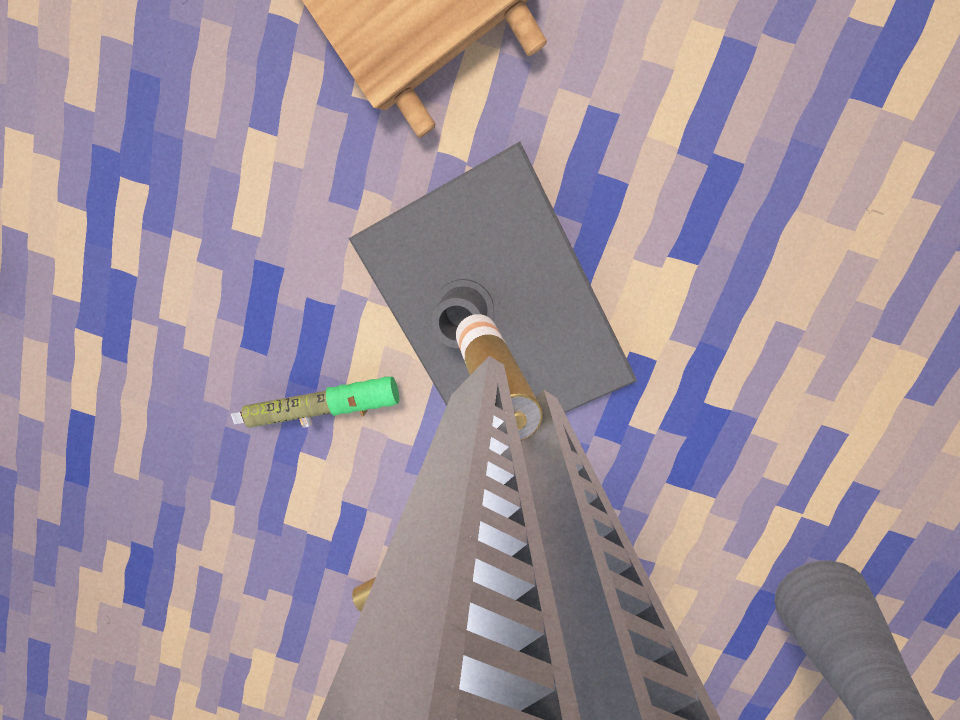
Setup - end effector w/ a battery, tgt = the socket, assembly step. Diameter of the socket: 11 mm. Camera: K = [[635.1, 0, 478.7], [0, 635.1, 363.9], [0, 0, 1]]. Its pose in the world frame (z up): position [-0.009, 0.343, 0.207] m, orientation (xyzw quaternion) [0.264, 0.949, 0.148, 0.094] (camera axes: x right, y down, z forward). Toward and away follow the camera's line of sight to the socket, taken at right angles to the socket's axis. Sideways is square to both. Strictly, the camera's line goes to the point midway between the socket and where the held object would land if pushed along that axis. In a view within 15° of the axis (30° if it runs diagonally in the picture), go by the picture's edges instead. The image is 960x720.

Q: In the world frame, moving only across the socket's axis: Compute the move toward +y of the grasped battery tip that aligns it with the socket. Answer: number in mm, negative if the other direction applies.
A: 0.2
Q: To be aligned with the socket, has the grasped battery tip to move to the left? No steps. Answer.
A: yes
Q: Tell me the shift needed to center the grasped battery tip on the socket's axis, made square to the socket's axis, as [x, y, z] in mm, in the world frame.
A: [10.7, 0.2, 0.0]
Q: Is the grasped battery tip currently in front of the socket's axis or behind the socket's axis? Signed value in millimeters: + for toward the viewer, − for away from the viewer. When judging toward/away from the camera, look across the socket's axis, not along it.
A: 8.9
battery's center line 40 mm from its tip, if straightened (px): x=454, y=392
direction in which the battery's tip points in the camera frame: [-0.18, -0.41, 0.89]
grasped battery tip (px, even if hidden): x=476, y=333
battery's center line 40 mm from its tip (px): x=511, y=409
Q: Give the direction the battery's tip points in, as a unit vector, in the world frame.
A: [0.18, -0.23, -0.96]
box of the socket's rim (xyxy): [439, 305, 474, 340]
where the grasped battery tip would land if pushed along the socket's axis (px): x=486, y=305
